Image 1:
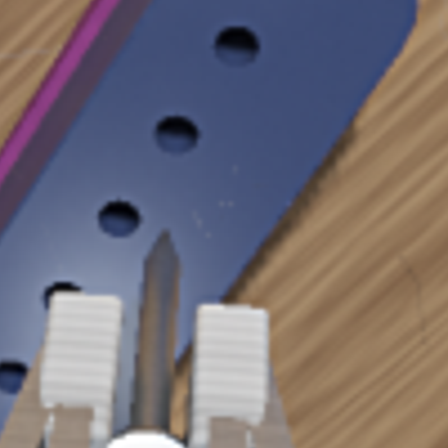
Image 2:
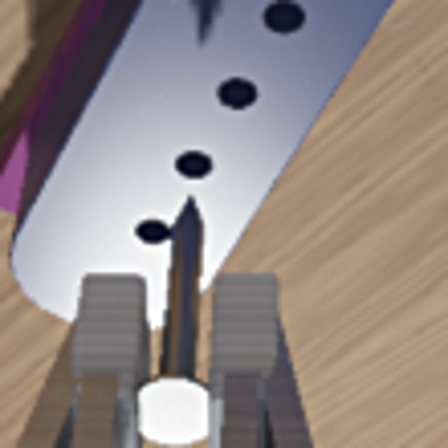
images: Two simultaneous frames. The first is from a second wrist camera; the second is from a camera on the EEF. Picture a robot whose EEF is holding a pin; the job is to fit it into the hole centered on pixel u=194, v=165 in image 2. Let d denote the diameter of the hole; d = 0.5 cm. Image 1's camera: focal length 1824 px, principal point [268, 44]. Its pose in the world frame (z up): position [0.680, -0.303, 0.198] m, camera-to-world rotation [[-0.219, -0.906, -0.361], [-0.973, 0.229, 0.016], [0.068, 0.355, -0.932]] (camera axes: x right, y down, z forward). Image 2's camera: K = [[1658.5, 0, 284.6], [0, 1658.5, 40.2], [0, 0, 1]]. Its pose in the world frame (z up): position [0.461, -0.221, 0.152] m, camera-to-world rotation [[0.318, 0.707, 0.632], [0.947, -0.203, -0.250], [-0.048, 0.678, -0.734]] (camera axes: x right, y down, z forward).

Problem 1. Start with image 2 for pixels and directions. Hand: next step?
Tilt the pin's back end 6° away from the viewer, pivoting on its tip. Shift the pin 0.54 cm away from the viewer. Then guide it straight in.
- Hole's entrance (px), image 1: [176, 134]
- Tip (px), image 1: [165, 230]
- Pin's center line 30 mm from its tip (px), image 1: [149, 427]
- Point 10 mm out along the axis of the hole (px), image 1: [173, 180]
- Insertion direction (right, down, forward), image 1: [-0.01, -0.44, 0.90]
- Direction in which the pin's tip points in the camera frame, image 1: [0.00, -0.52, 0.85]
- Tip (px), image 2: [191, 196]
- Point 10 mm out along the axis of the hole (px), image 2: [190, 220]
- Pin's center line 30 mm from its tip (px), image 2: [177, 374]
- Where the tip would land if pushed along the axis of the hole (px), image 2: [195, 132]
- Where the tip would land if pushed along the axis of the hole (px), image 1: [168, 176]
